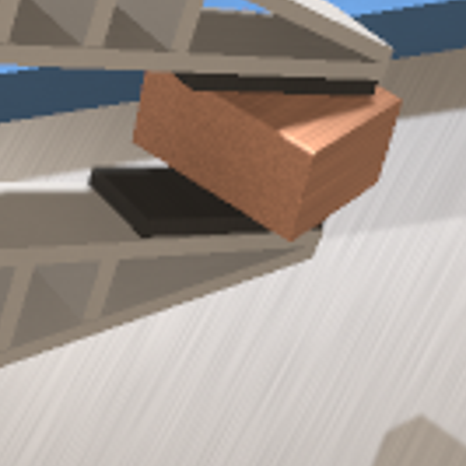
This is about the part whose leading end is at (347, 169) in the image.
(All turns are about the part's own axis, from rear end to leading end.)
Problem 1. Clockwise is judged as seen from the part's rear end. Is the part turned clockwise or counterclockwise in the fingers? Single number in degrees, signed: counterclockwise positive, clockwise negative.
-13
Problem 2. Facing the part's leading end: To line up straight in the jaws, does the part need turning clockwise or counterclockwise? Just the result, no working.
clockwise
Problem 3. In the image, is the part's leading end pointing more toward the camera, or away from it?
toward
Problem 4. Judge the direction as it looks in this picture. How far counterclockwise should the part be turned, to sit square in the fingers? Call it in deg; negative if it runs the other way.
-13
